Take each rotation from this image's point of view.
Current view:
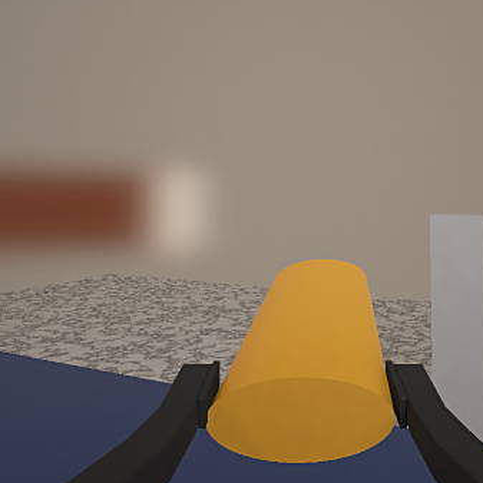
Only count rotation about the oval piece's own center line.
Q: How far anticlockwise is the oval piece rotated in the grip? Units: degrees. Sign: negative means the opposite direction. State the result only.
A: 4

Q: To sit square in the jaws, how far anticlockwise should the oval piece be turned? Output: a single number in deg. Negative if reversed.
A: -4
